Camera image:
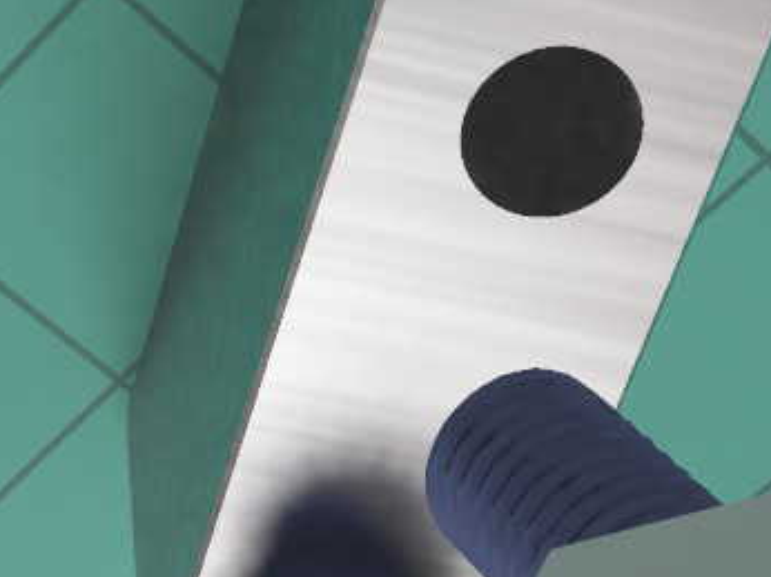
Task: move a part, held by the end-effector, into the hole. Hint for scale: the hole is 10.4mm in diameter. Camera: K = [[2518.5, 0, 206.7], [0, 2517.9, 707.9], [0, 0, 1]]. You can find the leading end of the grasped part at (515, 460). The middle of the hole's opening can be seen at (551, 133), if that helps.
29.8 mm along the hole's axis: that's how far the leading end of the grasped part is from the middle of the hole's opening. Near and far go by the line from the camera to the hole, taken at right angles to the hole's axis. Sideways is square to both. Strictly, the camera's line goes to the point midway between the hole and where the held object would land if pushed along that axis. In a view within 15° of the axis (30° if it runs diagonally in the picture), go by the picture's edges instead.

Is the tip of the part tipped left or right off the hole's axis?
Left

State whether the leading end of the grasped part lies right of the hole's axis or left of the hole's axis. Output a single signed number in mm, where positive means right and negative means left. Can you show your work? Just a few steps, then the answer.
Tip at (515, 460), hole at (551, 133)
Gap along the axis ≈ 29.8 mm
Pushed straight in, it lands at (434, 181)
Its miss has a component of 126.9 px left
Scale that way ≈ 17.92 px/mm
Offset = 126.9 / 17.92 = 7.1 mm
Final answer: -7.1

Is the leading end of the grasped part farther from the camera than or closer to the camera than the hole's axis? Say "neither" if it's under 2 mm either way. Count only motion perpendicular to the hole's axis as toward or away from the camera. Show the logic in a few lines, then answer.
Tip at (515, 460), hole at (551, 133)
Gap along the axis ≈ 29.8 mm
Pushed straight in, it lands at (434, 181)
Its miss has a component of 3.6 px farther from the camera
Scale that way ≈ 15.9 px/mm
Offset = 3.6 / 15.9 = 0.2 mm
Final answer: neither
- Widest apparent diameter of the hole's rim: 189 px
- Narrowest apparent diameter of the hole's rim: 165 px
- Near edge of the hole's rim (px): (525, 52)
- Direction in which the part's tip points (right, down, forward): [-0.32, -0.49, 0.81]
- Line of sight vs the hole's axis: 27°
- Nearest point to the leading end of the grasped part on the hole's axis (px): (657, 406)
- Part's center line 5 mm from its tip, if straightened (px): (532, 518)
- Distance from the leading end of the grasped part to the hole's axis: 7.1 mm
